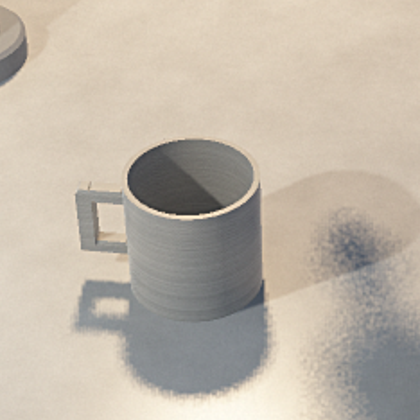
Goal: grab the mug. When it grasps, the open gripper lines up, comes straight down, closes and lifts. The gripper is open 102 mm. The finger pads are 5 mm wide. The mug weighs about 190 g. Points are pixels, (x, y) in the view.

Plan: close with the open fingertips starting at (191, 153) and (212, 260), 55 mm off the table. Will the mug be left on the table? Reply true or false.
false
